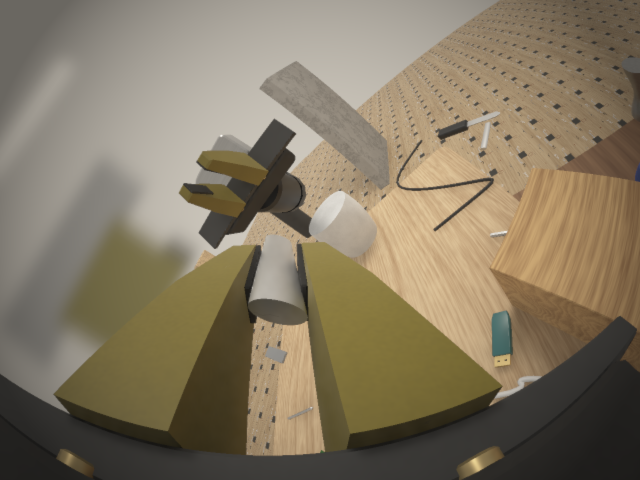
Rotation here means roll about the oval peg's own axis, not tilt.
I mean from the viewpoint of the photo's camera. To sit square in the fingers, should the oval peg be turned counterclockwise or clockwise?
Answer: Counterclockwise

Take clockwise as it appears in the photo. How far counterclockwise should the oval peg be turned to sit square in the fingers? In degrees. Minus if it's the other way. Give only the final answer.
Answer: +19
